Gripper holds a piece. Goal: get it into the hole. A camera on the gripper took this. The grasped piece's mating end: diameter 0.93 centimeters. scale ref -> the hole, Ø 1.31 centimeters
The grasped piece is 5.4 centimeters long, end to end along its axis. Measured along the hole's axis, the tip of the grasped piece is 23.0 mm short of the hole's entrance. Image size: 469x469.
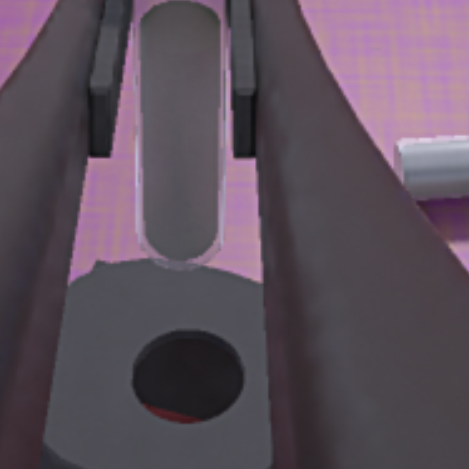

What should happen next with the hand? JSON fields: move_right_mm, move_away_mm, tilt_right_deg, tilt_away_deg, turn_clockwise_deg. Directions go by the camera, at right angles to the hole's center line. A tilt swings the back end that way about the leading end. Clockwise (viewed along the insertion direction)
{"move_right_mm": 0.3, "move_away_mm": 0.3, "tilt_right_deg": -1, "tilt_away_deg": 1, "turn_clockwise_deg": 0}
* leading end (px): [181, 239]
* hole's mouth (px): [188, 375]
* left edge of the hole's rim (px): [131, 377]
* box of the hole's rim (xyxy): [131, 329, 244, 423]
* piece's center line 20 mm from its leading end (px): [180, 103]
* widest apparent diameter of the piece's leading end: 78 px
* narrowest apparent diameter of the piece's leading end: 60 px
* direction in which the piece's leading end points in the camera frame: [0.00, 0.81, 0.59]
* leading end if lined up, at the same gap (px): [183, 237]
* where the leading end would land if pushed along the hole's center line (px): [185, 377]
